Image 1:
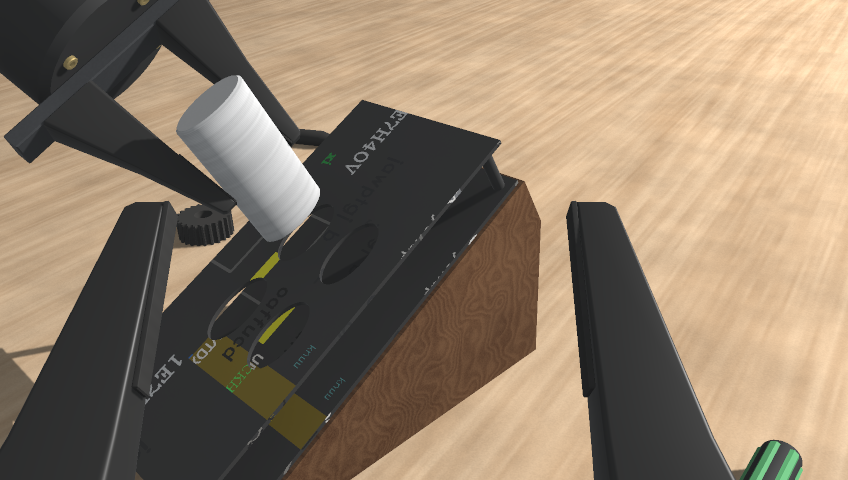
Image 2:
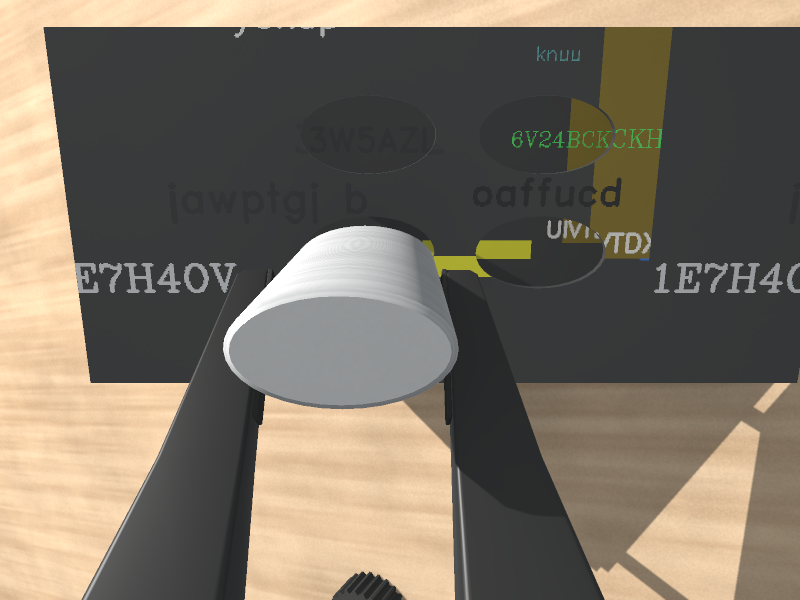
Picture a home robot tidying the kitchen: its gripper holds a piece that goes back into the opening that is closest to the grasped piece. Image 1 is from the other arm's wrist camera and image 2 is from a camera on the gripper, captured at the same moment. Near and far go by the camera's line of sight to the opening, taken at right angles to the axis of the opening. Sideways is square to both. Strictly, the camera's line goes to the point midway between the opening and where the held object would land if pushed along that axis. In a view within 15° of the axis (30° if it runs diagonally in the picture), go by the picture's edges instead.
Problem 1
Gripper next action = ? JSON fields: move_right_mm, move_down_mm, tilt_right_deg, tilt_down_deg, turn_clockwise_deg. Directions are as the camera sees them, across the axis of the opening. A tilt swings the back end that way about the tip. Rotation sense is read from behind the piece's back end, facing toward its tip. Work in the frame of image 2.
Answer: {"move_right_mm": 0.3, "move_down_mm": -0.3, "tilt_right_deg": 0, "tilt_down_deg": 0, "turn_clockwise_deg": 0}
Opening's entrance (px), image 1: (306, 231)
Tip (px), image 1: (293, 214)
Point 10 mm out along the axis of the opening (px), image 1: (293, 215)
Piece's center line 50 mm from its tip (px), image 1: (221, 120)
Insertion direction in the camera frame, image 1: [0.37, 0.61, 0.70]
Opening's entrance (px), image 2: (369, 253)
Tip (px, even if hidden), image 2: (365, 262)
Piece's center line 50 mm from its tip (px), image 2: (345, 332)
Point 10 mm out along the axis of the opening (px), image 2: (367, 261)
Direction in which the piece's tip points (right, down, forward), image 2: [0.00, -0.25, 0.97]
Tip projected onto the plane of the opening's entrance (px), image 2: (368, 254)
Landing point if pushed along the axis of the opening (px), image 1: (306, 231)
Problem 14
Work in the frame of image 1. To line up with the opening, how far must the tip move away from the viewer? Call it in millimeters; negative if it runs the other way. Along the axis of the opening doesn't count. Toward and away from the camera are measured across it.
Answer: -0.3
